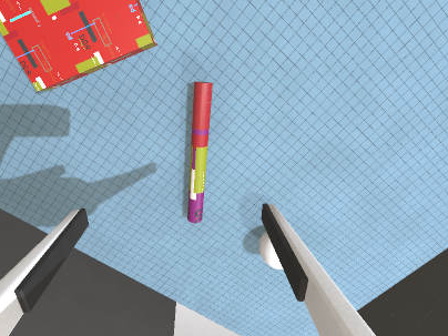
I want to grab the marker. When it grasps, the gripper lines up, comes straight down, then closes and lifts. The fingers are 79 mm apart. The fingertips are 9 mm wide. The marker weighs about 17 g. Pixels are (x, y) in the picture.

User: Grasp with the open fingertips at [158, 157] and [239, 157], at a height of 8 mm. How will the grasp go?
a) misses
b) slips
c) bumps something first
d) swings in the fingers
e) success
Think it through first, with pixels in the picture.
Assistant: Way in: clear.
The fingers overlap it by 8 mm from their tips.
Width at the pads: 15 mm
Once gripped, the pads press on it about 5° from head-on.
Weight: about 17 g
Center of mass: [198, 157], 1 mm horizontally from the middle of where it's gripped
The pads can hold that.
Answer: e
